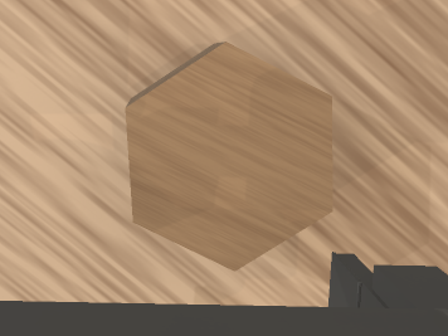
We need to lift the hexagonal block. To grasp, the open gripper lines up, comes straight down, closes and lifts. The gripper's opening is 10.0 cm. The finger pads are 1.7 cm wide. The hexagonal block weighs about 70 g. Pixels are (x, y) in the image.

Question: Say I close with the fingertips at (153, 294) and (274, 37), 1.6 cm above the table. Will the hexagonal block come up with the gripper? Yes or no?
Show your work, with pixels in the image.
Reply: Way in: clear.
The fingers overlap it by 1.8 cm from their tips.
Width at the pads: 6.2 cm
Once gripped, the pads press on it head-on.
Weight: about 70 g
Center of mass: (223, 150), 0.1 cm horizontally from the middle of where it's gripped
The pads can hold that.
Answer: Yes
